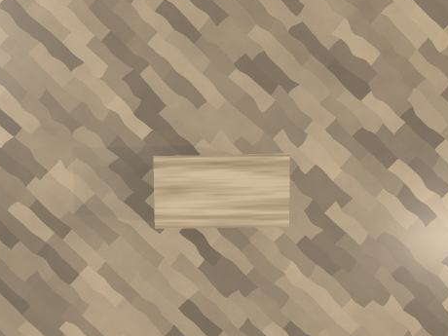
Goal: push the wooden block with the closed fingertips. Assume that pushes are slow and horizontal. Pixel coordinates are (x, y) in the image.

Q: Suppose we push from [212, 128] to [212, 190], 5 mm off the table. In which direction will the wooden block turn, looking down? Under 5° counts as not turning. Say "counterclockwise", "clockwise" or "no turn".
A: no turn
